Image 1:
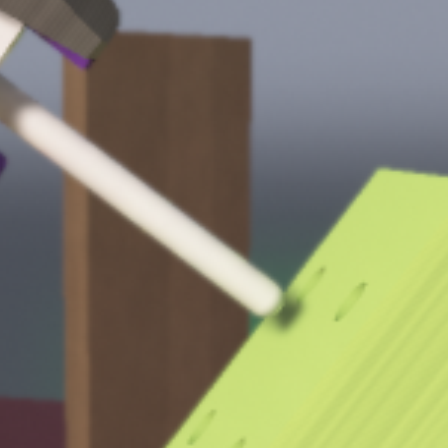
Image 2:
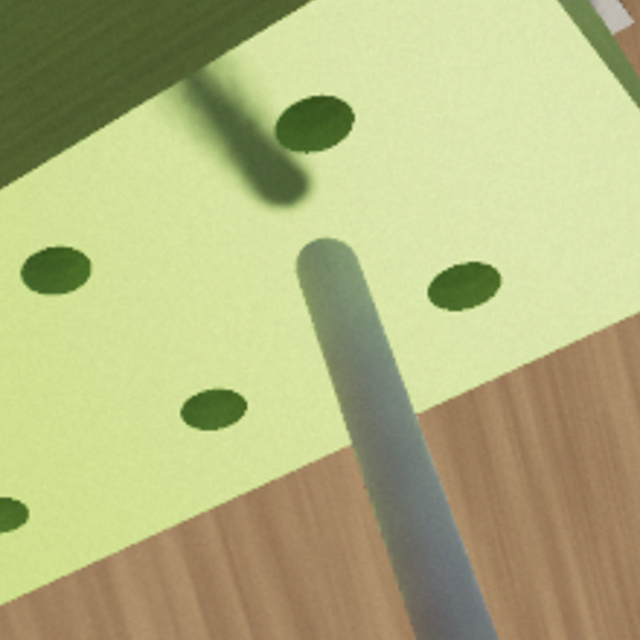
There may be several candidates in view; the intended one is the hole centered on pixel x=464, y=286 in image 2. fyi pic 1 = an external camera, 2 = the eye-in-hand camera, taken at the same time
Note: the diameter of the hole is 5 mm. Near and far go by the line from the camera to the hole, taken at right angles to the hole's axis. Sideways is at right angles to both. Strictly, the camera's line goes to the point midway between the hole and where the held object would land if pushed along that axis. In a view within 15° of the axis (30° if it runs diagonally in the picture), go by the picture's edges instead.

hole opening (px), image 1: (350, 301)
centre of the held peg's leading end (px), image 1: (279, 309)
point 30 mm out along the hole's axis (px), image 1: (122, 126)
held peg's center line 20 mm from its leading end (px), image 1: (136, 201)
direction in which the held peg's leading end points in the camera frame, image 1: [0.80, 0.56, 0.20]
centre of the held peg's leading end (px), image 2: (319, 246)
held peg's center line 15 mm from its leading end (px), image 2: (381, 423)
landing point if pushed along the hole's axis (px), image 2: (310, 218)
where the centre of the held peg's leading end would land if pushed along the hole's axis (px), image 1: (298, 323)
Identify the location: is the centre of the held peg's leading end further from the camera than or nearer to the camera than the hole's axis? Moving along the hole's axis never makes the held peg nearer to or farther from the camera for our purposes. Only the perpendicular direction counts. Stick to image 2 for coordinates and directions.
nearer
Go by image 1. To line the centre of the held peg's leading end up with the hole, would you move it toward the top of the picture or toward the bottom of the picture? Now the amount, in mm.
5.2 mm up
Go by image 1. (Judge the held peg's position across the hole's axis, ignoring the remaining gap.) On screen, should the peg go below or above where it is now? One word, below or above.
above
